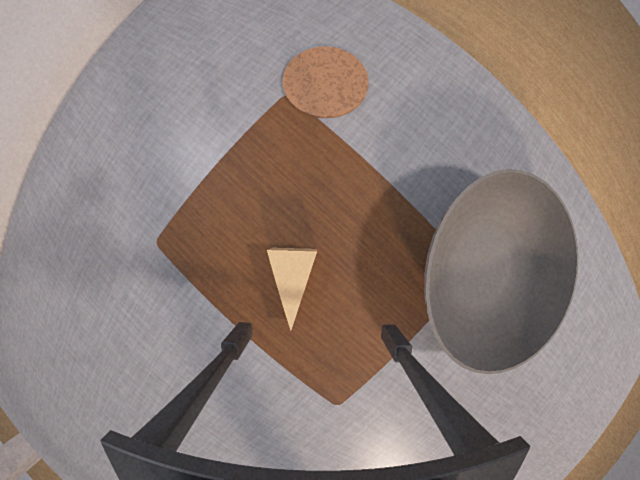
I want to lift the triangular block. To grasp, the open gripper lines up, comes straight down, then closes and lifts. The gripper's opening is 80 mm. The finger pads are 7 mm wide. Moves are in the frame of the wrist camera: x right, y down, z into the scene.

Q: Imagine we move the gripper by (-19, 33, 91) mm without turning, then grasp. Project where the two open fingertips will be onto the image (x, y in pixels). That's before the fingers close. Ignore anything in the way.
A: (256, 331) and (340, 334)

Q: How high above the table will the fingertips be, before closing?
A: 12 mm

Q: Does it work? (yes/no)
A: no

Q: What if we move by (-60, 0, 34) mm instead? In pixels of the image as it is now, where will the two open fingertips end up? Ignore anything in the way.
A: (190, 311) and (290, 318)

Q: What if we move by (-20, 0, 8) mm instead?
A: (226, 324) and (347, 329)

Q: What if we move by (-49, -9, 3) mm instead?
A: (184, 309) and (303, 317)

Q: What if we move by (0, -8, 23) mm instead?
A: (259, 308) and (374, 310)

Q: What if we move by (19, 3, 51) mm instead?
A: (290, 313) and (390, 313)

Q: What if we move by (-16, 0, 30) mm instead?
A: (240, 316) and (350, 319)

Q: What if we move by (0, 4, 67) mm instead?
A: (270, 309) and (364, 311)

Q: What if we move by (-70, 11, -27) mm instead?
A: (138, 348) and (261, 366)
